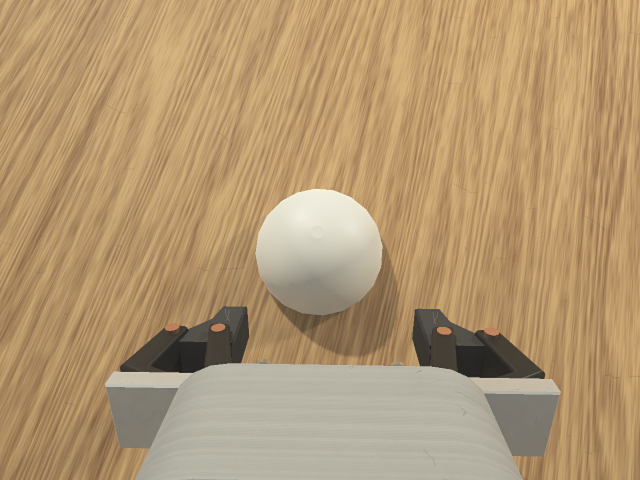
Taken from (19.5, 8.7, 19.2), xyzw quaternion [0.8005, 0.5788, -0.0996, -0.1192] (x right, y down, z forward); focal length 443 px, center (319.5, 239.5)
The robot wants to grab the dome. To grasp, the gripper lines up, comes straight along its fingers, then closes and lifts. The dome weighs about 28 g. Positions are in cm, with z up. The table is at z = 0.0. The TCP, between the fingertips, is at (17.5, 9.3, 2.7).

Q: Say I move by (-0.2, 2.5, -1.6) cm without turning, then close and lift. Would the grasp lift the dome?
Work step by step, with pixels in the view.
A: Open fingertips: (313, 302) and (462, 304)
Their height above the table: 1.1 cm
Way in: a finger hits the dome at (312, 293).
Answer: No

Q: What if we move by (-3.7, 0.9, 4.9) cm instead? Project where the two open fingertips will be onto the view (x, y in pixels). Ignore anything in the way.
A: (216, 169) and (426, 171)
